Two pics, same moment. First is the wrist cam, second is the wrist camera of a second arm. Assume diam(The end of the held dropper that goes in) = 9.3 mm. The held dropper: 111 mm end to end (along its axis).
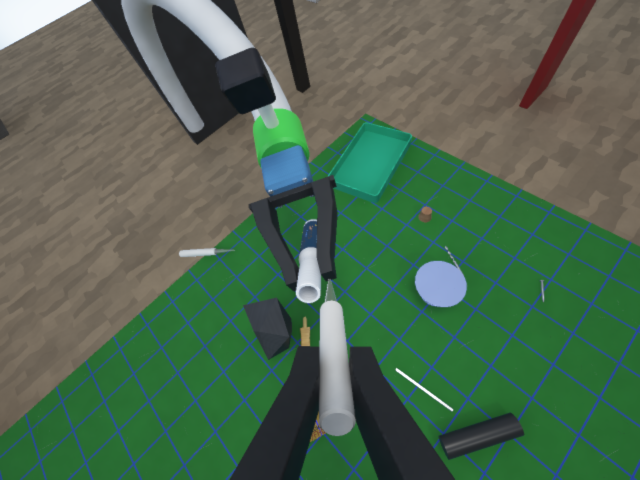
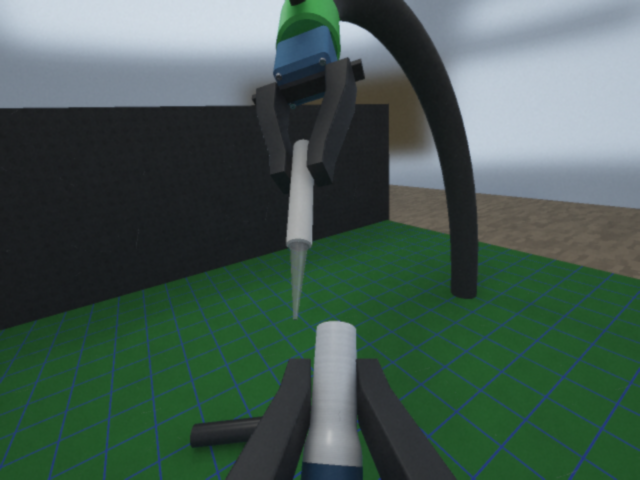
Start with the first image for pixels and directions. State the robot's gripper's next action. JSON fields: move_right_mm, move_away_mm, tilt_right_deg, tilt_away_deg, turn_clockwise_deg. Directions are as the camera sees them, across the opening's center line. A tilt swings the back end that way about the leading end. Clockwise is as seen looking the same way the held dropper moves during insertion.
{"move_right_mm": -15.5, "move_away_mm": 13.4, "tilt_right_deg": 0, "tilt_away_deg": 8, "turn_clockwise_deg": 0}
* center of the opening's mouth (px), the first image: x=308, y=293
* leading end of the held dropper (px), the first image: x=329, y=279
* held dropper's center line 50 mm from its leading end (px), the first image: x=331, y=321
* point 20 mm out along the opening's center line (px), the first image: x=306, y=312
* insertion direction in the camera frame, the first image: [0.01, -0.47, 0.88]
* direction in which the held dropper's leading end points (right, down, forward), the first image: [0.01, -0.33, 0.94]
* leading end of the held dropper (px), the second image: x=295, y=319
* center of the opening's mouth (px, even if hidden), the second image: x=336, y=328
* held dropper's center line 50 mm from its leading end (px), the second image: x=299, y=226
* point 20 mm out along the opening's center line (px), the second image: x=337, y=290
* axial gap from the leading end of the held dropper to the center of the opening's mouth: 0.0004 m
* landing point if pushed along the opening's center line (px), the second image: x=295, y=320
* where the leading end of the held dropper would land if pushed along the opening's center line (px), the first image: x=329, y=279
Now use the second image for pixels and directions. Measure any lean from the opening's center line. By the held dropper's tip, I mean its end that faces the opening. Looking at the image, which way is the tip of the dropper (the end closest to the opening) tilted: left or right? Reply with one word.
right
